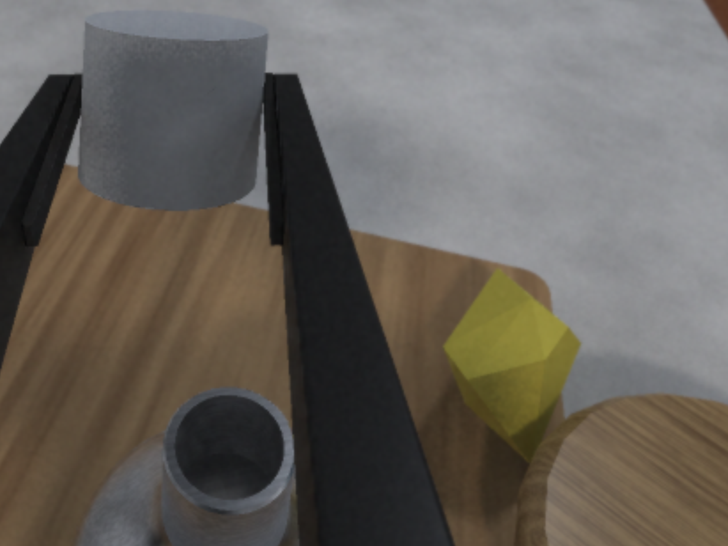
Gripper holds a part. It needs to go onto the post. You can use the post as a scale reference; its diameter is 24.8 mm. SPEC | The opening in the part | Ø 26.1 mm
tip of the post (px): (229, 444)
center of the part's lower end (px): (167, 176)
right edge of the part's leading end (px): (255, 182)
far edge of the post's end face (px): (229, 387)
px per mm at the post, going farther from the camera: 5.1
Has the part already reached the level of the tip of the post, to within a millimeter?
no
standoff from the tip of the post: 48.7 mm
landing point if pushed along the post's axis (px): (165, 365)
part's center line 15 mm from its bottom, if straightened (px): (168, 104)
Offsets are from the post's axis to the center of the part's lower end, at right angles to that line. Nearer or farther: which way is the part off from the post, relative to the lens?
Farther
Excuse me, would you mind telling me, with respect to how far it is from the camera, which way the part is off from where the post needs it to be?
Too far from the camera
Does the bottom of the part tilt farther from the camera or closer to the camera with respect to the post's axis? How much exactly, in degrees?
19° closer
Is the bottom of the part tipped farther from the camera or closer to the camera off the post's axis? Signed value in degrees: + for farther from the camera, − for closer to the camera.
-19
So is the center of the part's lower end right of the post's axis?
no
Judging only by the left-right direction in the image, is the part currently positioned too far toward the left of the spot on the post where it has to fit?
Yes
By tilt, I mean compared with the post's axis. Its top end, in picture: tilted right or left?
right
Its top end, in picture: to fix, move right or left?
left
